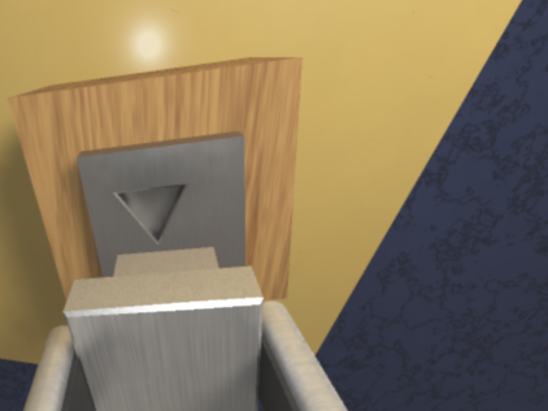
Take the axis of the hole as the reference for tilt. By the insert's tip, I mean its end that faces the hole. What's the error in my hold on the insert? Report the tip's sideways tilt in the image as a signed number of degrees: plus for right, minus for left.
2°

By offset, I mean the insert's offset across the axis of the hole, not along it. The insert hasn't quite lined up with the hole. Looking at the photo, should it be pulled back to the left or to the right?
It should be pulled back to the left.

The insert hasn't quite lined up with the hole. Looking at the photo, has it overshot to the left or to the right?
It has overshot to the right.

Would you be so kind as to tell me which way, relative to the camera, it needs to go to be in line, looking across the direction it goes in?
Toward the camera

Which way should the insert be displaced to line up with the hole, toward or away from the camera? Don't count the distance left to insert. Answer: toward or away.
toward

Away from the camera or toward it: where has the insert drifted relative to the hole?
Away from it

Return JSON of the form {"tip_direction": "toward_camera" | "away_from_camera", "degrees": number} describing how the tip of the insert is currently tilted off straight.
{"tip_direction": "toward_camera", "degrees": 3}

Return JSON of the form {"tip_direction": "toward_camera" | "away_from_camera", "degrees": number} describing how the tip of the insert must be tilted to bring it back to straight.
{"tip_direction": "away_from_camera", "degrees": 3}

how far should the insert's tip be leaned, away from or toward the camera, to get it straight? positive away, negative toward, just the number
+3°
